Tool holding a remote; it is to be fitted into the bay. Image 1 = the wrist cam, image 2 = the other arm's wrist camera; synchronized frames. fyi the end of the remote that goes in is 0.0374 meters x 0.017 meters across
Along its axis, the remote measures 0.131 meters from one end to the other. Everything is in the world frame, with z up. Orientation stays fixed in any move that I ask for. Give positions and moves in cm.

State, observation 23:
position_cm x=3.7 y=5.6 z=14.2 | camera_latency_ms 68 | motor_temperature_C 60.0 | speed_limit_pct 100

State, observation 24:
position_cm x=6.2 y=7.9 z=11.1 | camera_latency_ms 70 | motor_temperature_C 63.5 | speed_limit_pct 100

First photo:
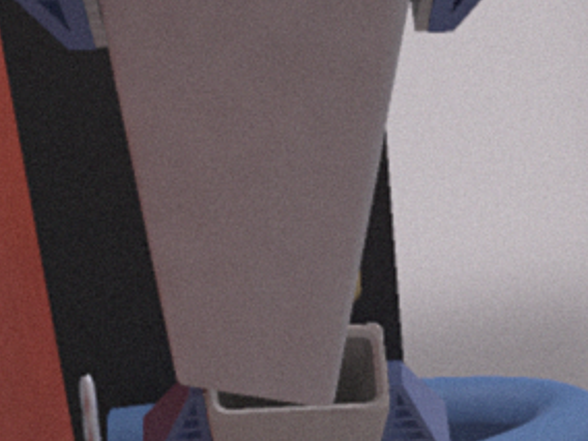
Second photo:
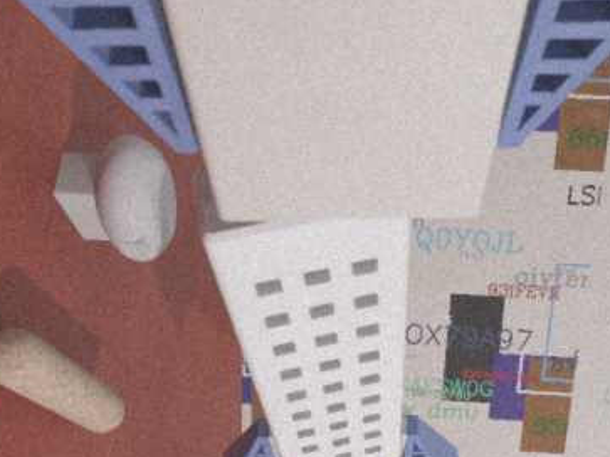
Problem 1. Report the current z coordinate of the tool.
11.1 cm

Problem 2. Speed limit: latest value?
100%
